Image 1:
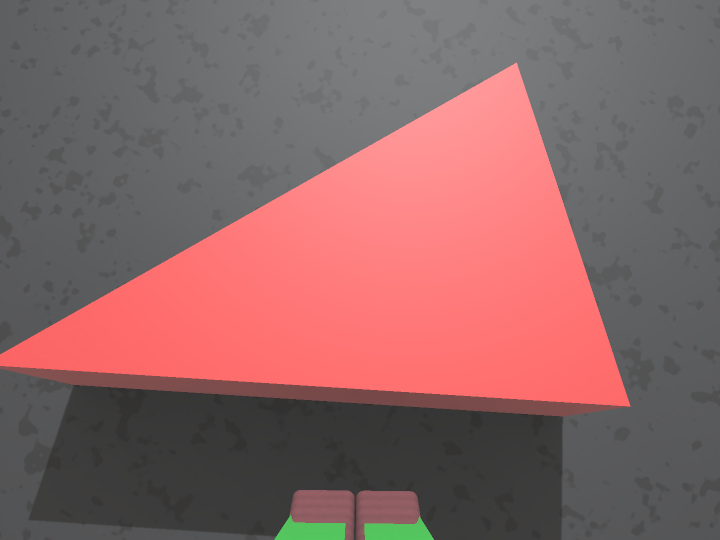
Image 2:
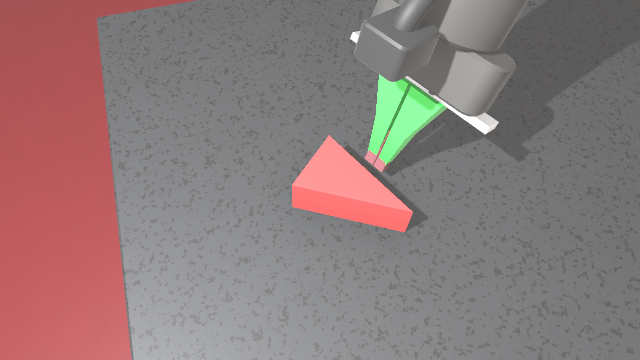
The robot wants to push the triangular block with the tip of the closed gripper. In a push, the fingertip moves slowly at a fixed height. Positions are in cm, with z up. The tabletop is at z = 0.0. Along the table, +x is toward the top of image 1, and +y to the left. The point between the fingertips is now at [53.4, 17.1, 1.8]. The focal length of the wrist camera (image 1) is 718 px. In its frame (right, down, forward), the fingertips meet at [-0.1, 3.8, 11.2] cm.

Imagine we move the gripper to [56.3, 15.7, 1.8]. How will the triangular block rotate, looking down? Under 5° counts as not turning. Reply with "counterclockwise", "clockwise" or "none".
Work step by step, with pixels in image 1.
The push goes from [355, 514] to [440, 328].
In image 1, it goes mostly up.
The center of mass is at [377, 293].
The push's line passes right of the center of mass.
Pushing up, right of the center of mass, turns it counterclockwise.
Answer: counterclockwise

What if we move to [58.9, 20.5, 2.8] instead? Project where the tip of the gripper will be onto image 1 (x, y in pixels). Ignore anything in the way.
[136, 155]

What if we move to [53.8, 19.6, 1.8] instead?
[193, 485]
